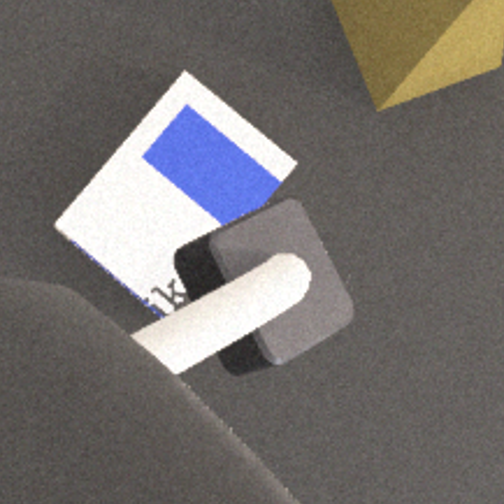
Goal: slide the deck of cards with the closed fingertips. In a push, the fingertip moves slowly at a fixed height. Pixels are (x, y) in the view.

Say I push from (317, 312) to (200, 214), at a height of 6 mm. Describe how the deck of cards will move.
It slides along with almost no turn.
